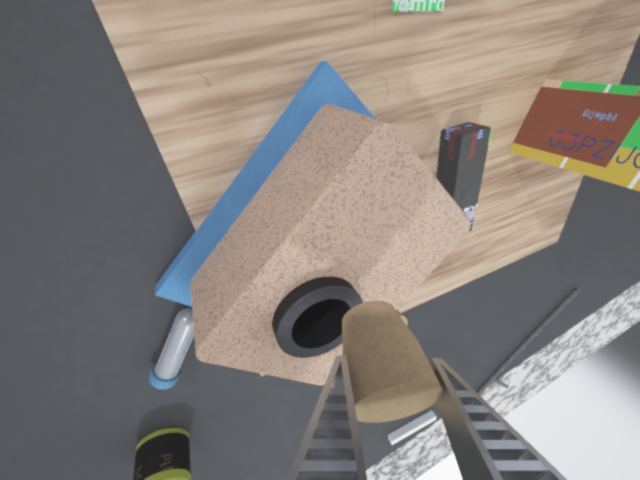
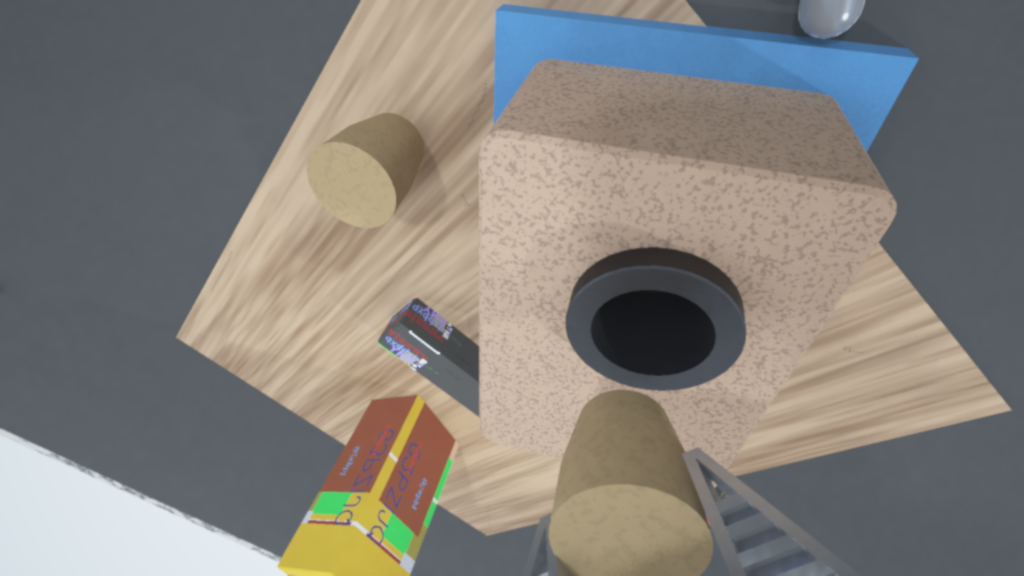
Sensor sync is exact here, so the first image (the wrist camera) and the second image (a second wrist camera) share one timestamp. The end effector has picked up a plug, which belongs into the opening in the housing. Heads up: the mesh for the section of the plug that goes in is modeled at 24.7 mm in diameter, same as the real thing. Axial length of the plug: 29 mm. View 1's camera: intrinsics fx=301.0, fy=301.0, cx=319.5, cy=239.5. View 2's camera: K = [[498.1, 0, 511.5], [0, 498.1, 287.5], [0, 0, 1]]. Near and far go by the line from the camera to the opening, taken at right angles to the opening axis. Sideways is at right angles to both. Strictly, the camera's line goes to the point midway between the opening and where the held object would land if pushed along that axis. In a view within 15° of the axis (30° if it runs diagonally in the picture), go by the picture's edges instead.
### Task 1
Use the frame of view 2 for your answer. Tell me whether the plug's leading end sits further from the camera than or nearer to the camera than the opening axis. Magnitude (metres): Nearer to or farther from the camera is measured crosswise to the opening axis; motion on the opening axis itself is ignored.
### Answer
further, 0.0157 m
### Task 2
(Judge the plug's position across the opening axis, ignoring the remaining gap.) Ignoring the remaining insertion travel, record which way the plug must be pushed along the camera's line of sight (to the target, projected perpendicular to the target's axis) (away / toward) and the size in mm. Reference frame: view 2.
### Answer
Toward, 15.7 mm
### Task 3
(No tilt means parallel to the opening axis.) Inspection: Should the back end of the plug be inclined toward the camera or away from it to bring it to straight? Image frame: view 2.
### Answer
The back end should be inclined 15° away from the camera.
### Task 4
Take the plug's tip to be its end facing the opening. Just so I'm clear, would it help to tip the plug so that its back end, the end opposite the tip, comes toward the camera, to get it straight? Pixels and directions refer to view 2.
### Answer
No
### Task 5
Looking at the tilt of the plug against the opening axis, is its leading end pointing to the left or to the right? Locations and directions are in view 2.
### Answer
left
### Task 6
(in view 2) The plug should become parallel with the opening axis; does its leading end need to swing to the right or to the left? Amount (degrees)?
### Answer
right, 6°
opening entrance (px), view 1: (322, 324)
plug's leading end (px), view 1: (368, 317)
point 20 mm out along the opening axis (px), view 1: (346, 367)
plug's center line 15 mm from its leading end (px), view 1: (381, 358)
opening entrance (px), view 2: (650, 335)
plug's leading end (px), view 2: (623, 425)
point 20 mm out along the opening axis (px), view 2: (645, 414)
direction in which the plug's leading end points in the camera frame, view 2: [0.17, -0.43, 0.89]
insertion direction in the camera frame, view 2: [0.25, -0.64, 0.73]
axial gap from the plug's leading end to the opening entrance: 0.0123 m
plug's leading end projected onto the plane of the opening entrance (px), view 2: (628, 381)
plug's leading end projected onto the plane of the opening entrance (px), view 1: (352, 295)
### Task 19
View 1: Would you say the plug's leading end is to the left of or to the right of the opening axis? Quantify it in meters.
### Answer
right, 0.0155 m
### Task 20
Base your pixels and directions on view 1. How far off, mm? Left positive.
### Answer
-15.5 mm
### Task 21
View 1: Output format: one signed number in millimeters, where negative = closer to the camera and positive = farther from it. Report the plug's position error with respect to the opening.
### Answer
-4.7
